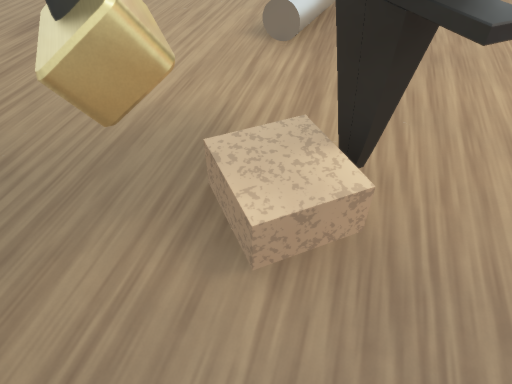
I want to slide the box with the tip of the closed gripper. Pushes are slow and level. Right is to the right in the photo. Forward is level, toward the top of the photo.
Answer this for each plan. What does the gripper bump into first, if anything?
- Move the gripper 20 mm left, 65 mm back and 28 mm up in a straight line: The box
